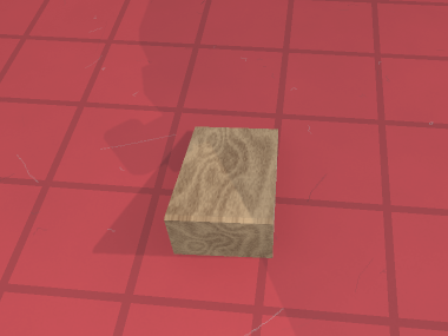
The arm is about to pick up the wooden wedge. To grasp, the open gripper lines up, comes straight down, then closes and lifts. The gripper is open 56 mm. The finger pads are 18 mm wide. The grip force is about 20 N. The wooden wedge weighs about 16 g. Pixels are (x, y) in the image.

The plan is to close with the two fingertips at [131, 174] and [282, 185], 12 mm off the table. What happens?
It's held firmly, and lifts cleanly.
